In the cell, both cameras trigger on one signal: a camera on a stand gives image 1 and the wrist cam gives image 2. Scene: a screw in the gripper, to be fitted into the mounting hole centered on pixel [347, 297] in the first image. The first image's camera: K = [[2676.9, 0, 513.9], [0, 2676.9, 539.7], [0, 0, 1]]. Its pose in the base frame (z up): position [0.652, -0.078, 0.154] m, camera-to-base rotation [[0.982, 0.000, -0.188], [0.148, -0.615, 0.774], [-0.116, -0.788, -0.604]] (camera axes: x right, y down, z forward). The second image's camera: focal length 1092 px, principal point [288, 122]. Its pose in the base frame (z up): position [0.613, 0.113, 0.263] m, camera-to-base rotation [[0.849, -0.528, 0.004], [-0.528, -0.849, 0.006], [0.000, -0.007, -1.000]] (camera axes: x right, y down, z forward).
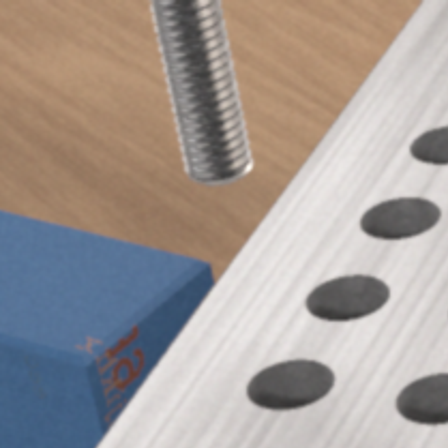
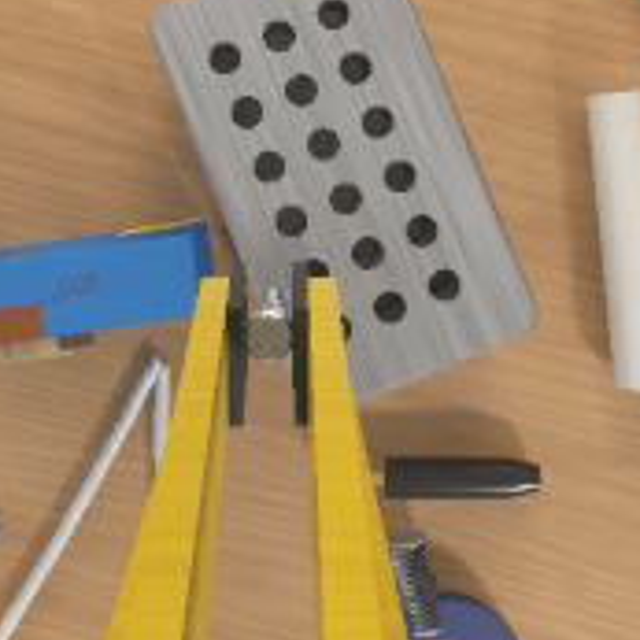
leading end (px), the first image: [220, 170]
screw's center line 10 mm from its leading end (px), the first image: [194, 46]
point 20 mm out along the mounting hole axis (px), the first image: [304, 57]
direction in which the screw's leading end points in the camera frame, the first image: [0.12, 0.80, 0.59]
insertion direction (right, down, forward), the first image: [0.12, 0.79, 0.60]
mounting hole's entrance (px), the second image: [313, 275]
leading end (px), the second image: [274, 301]
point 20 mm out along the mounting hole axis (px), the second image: [316, 290]
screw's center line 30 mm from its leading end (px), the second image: [270, 329]
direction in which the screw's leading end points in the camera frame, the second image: [0.01, 0.02, 1.00]
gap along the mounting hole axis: 10.6 mm
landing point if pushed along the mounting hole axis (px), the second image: [275, 293]
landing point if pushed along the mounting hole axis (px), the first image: [245, 292]
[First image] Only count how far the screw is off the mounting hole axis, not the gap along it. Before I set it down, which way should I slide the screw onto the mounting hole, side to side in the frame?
Right
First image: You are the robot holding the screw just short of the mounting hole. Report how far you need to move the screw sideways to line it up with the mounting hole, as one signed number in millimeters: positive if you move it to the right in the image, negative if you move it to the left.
+7.4 mm
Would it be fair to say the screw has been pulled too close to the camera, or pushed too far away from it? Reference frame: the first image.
pushed
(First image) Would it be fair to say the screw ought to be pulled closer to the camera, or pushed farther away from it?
pulled
